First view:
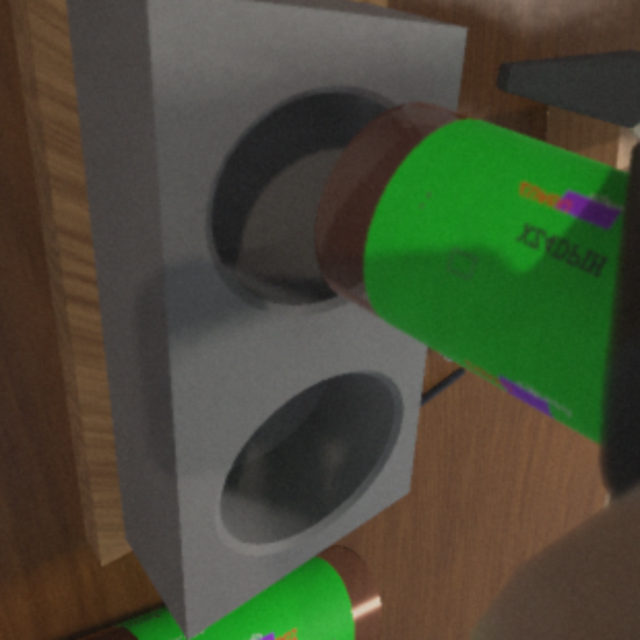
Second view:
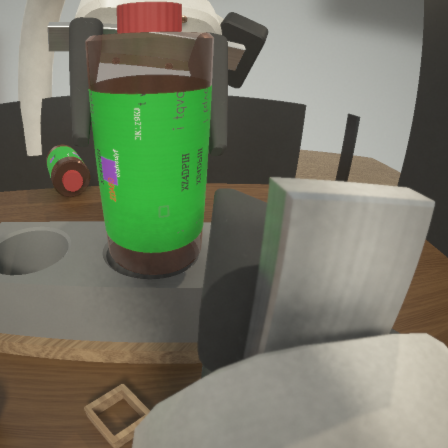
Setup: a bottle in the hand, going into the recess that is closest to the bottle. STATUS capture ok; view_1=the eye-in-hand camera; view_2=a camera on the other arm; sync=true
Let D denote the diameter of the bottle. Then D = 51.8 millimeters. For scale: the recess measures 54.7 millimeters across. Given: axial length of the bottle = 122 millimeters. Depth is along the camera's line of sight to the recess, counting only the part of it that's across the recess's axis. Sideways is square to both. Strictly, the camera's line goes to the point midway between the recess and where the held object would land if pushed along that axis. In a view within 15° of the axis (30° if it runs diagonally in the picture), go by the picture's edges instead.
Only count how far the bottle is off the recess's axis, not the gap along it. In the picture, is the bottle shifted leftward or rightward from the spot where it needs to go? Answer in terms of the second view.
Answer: It's shifted rightward.

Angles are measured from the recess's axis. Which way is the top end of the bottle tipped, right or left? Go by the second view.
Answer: It's tipped left.

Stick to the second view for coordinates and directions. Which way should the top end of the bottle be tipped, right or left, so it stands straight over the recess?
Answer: It should be tipped right.

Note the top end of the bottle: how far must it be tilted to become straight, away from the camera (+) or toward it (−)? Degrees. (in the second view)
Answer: 8°

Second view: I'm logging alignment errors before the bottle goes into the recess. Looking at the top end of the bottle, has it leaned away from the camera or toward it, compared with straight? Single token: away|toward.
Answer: toward

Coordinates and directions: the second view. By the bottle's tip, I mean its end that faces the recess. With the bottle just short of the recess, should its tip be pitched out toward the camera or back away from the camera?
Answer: Out toward the camera

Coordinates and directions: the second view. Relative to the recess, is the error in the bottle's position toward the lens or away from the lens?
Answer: Toward the lens

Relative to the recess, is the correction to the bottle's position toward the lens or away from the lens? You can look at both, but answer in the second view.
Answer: Away from the lens

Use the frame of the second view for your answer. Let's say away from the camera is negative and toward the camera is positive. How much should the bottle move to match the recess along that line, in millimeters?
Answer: -10.6 mm
